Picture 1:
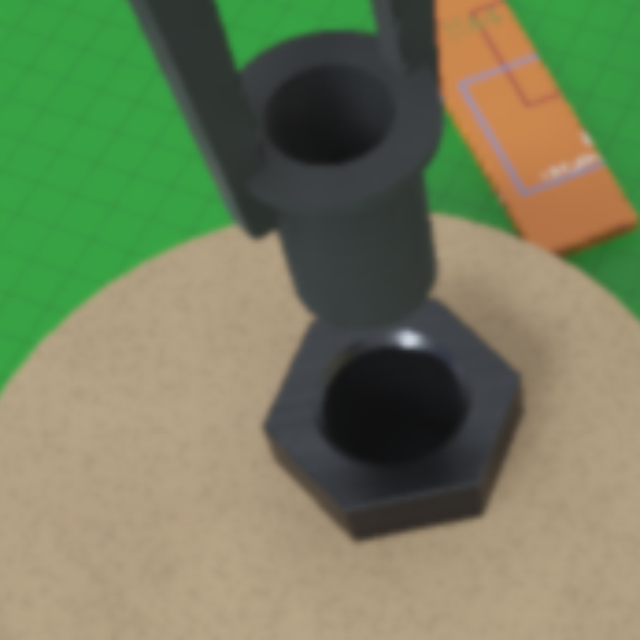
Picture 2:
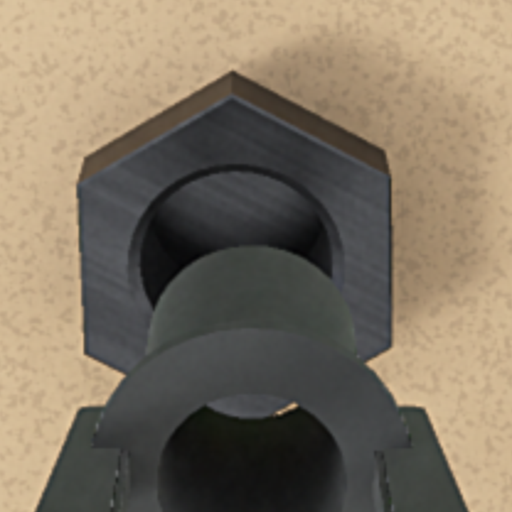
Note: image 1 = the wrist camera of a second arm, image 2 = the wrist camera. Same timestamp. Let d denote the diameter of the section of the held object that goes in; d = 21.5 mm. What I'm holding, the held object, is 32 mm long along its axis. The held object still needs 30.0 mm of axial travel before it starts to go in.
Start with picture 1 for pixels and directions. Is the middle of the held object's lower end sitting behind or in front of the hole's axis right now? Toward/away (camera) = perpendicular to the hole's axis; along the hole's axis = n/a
Behind
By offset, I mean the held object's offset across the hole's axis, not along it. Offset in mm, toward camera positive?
-3.2 mm
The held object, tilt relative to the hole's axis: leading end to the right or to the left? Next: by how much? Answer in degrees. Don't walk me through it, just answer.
0.1° right
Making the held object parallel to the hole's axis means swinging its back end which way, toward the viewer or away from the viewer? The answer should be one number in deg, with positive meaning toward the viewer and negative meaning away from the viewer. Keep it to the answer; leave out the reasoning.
0.0
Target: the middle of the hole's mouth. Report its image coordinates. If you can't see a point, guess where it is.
(391, 399)
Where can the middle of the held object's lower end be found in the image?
(364, 269)
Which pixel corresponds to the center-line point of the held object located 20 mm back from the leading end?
(343, 178)
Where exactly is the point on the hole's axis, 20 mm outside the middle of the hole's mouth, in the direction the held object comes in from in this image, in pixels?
(375, 327)
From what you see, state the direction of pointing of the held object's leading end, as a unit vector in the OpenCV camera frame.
[0.03, 0.41, 0.91]
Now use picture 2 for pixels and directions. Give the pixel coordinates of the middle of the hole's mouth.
(236, 268)
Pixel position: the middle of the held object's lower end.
(251, 343)
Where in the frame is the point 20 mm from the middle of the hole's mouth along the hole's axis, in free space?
(234, 331)
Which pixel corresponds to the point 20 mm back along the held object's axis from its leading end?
(251, 424)
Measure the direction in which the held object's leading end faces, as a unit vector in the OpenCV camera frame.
[0.00, -0.21, 0.98]
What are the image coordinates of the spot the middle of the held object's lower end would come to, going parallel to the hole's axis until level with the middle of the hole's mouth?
(251, 246)
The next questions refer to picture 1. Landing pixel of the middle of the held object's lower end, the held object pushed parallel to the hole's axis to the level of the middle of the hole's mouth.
(390, 382)
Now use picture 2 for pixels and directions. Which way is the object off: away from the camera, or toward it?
toward
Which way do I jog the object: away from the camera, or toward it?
away
